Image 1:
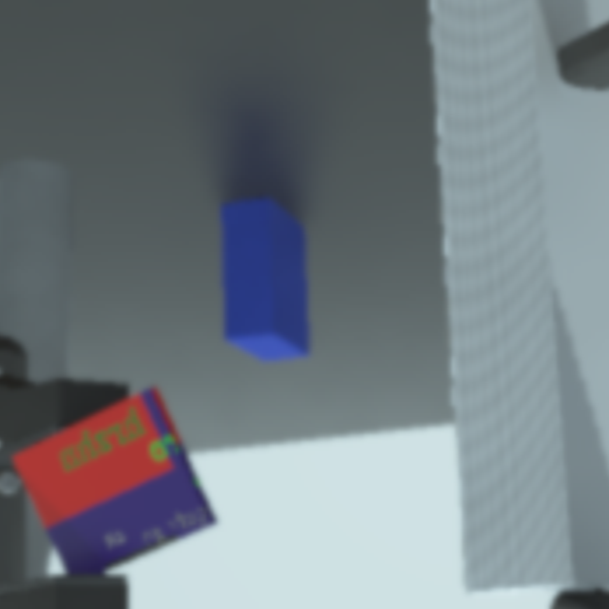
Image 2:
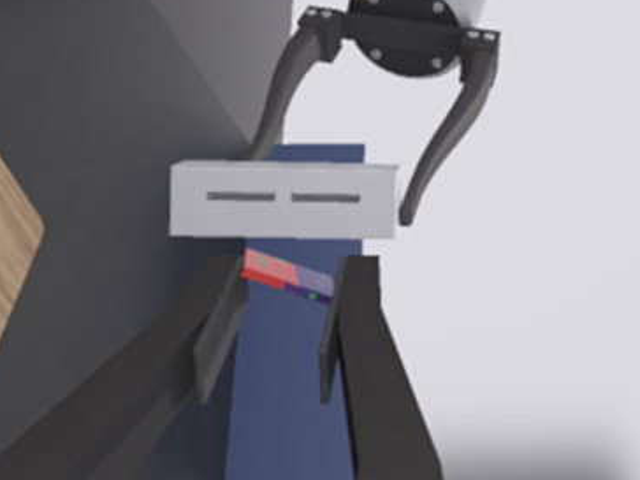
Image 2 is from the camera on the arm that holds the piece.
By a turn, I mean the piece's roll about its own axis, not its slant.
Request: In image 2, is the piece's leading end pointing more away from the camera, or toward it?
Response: Away

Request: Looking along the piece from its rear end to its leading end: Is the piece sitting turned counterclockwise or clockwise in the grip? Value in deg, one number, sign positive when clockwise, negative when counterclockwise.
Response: 21
